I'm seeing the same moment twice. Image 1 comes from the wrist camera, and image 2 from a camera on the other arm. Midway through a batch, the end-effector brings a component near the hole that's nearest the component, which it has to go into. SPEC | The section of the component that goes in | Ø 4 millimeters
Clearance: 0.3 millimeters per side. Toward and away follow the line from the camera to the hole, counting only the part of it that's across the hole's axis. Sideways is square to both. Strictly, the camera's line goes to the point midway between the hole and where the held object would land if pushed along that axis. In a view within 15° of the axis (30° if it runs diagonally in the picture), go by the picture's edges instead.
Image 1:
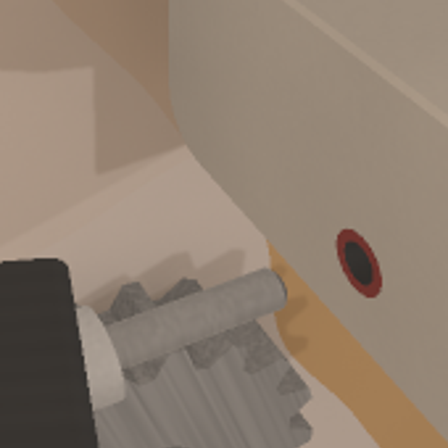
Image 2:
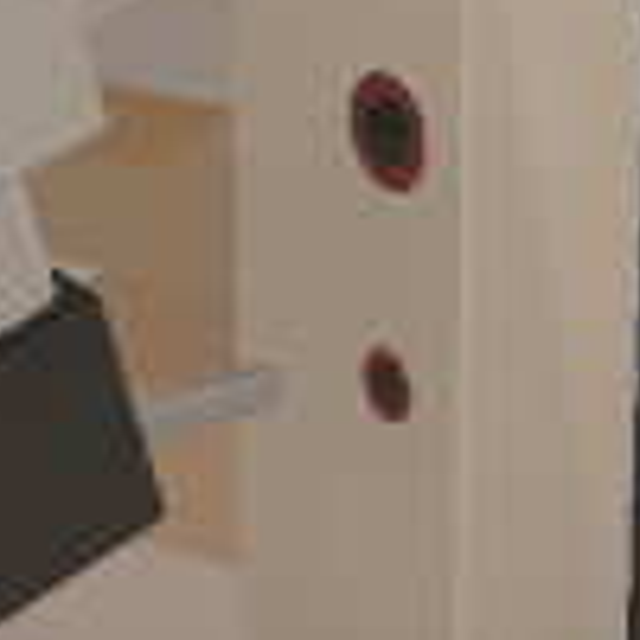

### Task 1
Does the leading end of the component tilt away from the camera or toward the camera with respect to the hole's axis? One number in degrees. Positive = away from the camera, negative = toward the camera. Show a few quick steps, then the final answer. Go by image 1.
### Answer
If it were straight, the component would be seen about 66° from end-on
It's seen about 67° from end-on
Its rear end leans 67 - 66 = 1° away from the camera, so its leading end points toward the camera
So: -1
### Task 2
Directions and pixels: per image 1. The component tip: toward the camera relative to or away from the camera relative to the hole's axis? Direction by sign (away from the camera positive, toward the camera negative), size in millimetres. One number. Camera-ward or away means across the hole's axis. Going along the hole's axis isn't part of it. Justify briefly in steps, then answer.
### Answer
Image 1: leading end at (278, 286), hole at (358, 263)
Image 2: leading end at (273, 384), hole at (387, 385)
Let g be the gap along the axis, d the offset away from image 1's camera, and s the offset downward in image 1
s ≈ -0.3 mm
In image 1 it looks 7.3 mm out along the axis: 0.88 g + 0.47 d = 7.3
In image 2 it looks -3.0 mm across the axis (down is positive): 0.93 d - 0.36 s = -3.0
Solving: g = 10.1 mm, d = -3.3 mm
So: -3.3
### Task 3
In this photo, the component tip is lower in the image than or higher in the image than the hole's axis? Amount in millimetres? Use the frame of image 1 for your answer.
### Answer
Higher, 0.3 mm
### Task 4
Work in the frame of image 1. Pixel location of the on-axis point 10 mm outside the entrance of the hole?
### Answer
(267, 293)
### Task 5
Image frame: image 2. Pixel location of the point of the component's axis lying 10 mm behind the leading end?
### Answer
(177, 413)
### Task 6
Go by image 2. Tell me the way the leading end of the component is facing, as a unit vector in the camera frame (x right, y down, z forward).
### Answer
[0.69, -0.23, 0.68]
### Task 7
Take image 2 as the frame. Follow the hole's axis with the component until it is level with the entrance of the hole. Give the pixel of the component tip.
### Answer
(367, 355)
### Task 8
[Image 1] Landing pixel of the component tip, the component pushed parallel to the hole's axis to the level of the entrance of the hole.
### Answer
(373, 254)
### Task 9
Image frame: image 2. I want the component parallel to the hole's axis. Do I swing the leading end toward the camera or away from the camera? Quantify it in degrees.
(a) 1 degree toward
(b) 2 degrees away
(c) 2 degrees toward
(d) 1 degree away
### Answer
c
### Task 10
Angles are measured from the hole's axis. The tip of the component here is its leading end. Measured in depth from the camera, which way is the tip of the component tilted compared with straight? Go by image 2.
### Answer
Away from the camera
